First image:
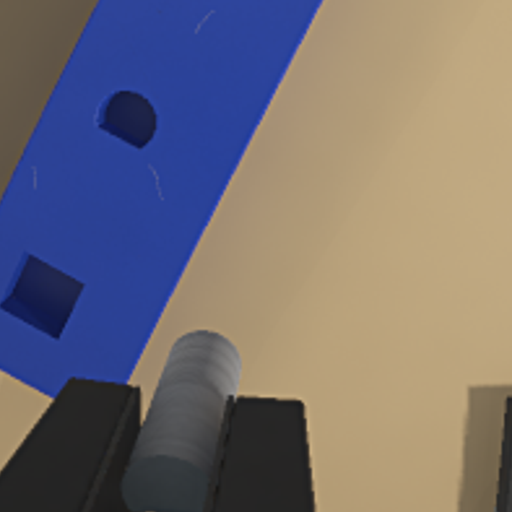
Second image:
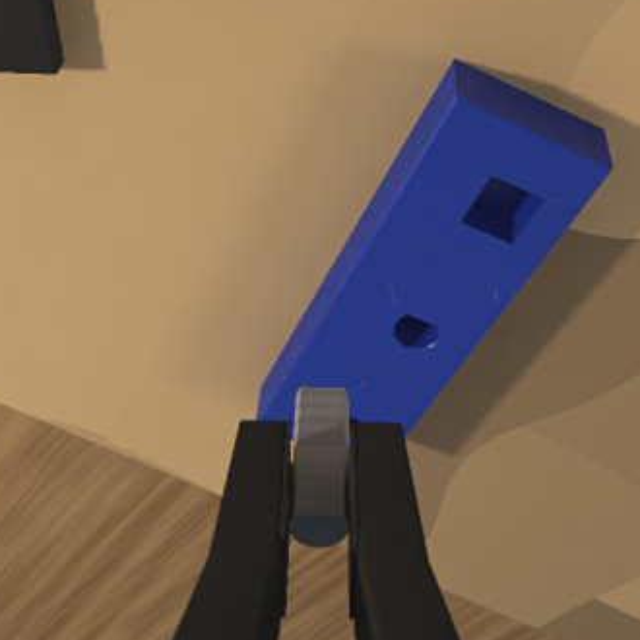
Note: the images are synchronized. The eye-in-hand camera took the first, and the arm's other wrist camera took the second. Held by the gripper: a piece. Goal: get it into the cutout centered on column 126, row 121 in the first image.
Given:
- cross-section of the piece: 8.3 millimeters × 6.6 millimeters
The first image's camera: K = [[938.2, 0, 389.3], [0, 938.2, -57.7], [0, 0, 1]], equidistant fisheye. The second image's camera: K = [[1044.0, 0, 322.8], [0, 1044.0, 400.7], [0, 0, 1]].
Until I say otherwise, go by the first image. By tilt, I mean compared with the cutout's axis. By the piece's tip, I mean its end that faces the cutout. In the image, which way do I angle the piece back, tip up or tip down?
Tip down
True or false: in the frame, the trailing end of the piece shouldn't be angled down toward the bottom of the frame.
True
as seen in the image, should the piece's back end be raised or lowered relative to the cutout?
it should be raised.
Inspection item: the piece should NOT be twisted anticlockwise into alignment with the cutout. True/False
True
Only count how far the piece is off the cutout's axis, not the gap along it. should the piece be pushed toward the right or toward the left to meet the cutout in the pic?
toward the left
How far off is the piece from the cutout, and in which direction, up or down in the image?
23.3 mm down
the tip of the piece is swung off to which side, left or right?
right
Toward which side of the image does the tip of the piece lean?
Right
